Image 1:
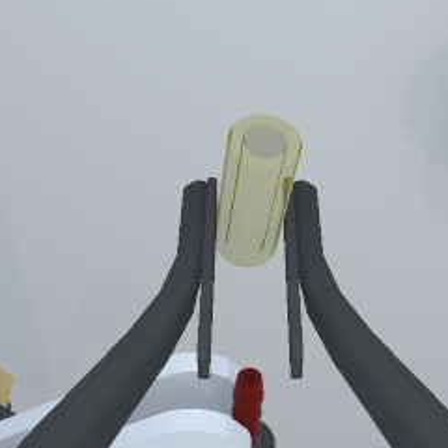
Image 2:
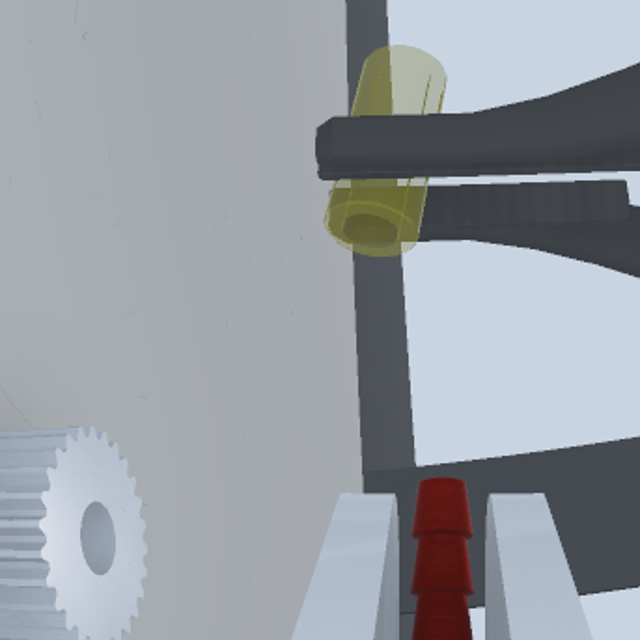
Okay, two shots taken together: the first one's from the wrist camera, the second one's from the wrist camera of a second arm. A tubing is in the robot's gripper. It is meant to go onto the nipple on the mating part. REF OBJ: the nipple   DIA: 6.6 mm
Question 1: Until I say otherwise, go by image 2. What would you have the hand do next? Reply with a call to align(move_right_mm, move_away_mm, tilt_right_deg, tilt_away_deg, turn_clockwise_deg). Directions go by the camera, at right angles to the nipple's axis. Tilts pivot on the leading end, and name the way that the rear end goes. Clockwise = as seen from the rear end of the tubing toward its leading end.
align(8.6, 2.1, -8, -4, 0)
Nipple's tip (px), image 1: (249, 378)
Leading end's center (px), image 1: (245, 241)
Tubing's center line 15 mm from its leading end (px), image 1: (255, 187)
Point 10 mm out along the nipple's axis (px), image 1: (252, 348)
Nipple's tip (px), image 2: (442, 484)
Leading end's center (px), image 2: (370, 231)
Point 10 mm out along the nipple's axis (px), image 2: (442, 399)
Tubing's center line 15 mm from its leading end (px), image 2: (391, 136)
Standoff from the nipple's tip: 30.5 mm
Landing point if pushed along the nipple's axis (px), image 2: (360, 477)
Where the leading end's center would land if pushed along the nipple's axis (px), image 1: (237, 343)

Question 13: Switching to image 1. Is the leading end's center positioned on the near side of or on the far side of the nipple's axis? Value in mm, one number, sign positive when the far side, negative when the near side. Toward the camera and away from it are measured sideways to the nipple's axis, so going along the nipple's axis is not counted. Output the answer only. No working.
+8.4

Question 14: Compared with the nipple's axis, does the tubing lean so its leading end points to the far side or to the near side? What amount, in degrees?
7 degrees to the far side
